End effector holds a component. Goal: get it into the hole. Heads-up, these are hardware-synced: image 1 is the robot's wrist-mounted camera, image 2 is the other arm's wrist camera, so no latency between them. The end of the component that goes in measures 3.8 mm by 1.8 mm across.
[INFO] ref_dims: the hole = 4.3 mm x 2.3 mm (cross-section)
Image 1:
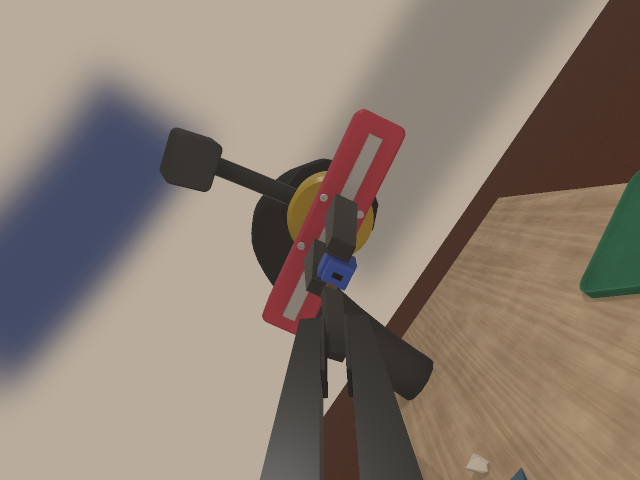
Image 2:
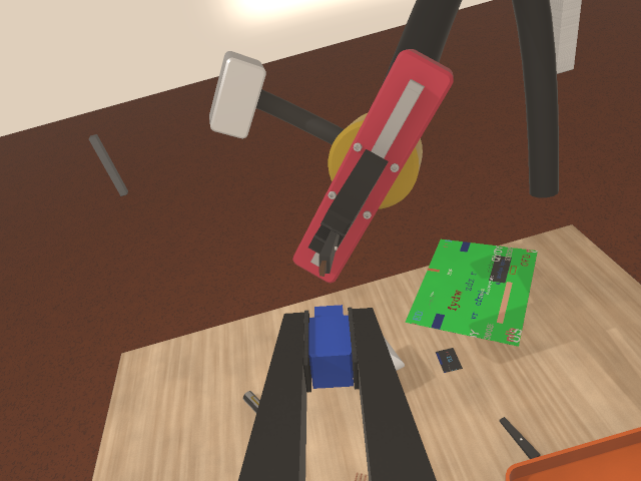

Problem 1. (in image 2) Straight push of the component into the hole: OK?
No. Tilt the component's tail end 10 degrees to the left and 7 degrees nearer to the camera, pivoting on its tip. Twist it 4 degrees clockwise, as seen from its tail end. Shift the component 2.2 mm to the right and 3.9 mm further from the camera. Then slide it straight in.

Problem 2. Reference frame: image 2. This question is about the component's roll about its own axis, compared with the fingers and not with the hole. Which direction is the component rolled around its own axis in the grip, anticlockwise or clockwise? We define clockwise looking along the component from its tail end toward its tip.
Clockwise
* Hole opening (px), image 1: x=337, y=276
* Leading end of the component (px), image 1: x=331, y=285
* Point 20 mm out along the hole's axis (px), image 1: x=338, y=292
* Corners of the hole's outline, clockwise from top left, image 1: x=333, y=272, x=342, y=276, x=340, y=281, x=331, y=277
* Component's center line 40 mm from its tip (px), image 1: x=336, y=351
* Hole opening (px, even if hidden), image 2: x=329, y=318
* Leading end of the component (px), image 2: x=321, y=272
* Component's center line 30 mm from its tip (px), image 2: x=333, y=239
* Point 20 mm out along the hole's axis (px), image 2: x=328, y=283
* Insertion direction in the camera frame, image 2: [0.01, 0.51, -0.86]
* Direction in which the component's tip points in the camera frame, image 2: [-0.17, 0.41, -0.90]
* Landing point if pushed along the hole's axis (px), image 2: x=322, y=309
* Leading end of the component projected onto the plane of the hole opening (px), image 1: x=330, y=268
